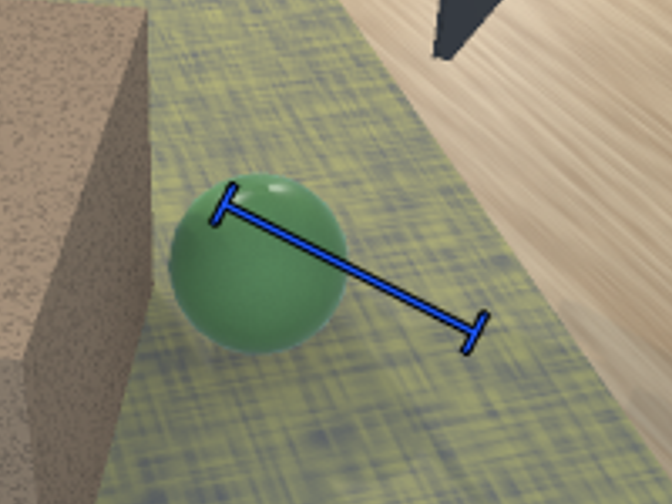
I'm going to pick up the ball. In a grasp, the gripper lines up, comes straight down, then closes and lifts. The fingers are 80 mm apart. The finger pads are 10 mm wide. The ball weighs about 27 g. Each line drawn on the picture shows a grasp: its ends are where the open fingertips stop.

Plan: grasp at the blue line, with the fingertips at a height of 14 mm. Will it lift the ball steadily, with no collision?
No
